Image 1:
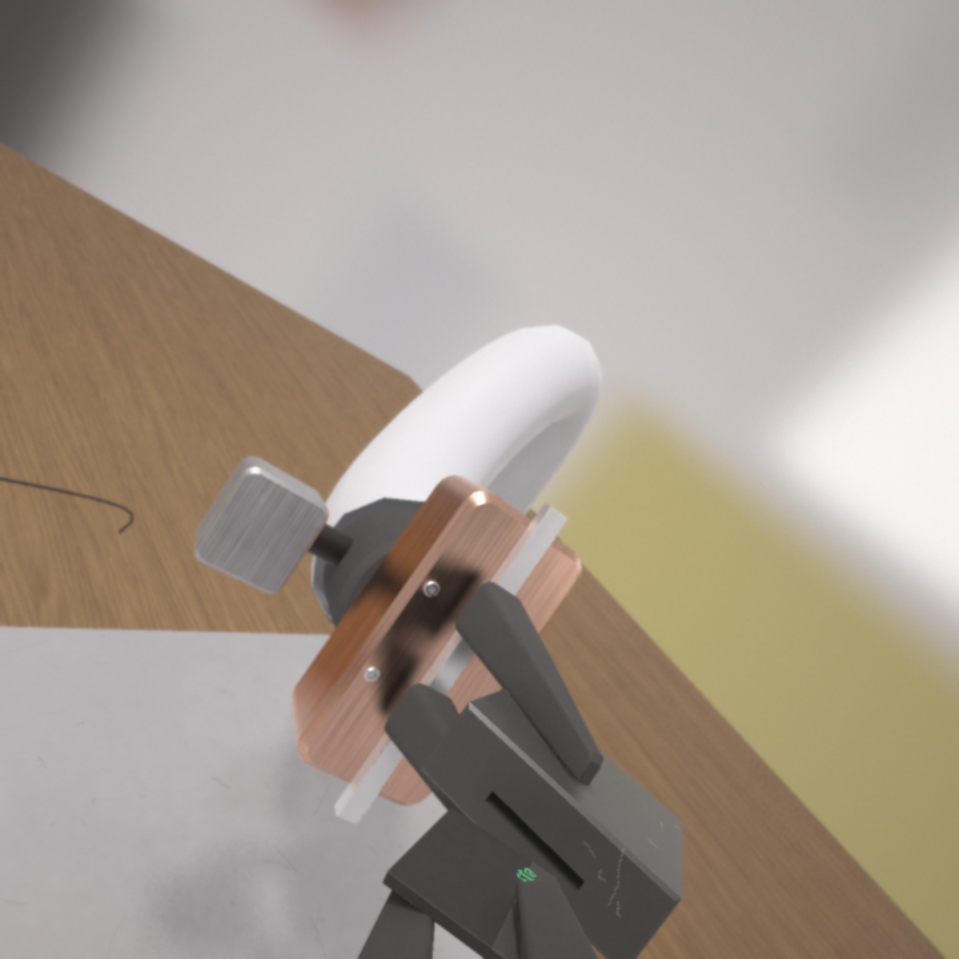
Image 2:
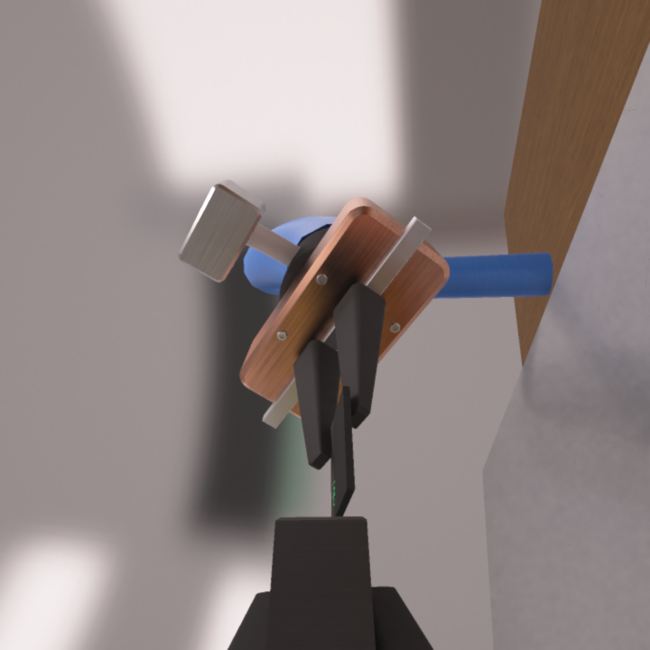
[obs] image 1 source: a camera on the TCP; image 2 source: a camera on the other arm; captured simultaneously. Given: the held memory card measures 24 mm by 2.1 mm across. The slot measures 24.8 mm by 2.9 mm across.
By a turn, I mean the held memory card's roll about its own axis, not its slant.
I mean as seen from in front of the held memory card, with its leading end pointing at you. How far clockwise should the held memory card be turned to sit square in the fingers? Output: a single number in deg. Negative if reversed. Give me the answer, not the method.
27
